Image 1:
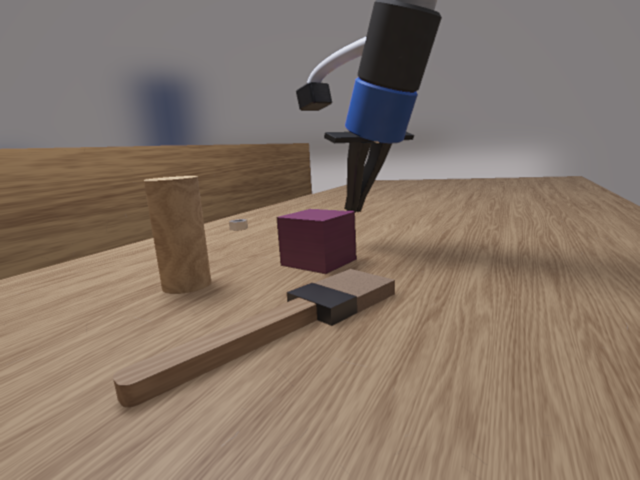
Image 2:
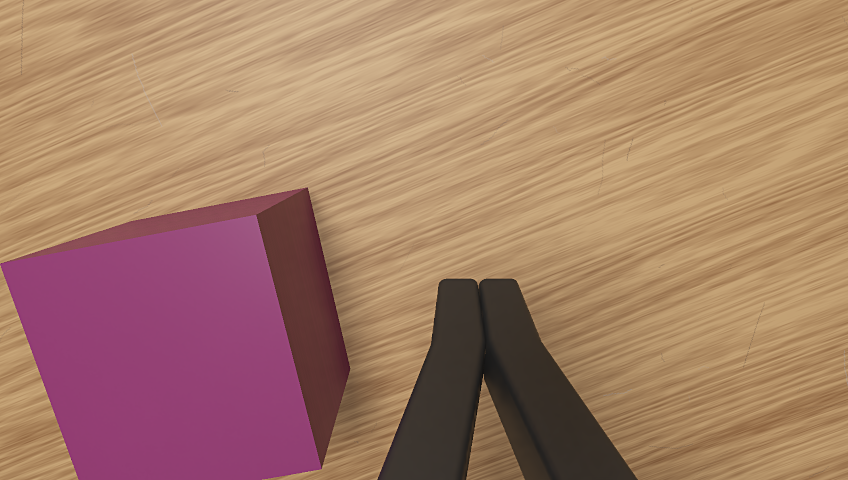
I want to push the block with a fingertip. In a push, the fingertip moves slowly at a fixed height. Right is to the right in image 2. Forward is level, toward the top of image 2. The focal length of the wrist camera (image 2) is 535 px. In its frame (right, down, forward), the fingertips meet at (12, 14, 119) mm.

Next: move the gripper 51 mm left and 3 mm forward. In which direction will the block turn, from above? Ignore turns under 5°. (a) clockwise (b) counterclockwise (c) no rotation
b
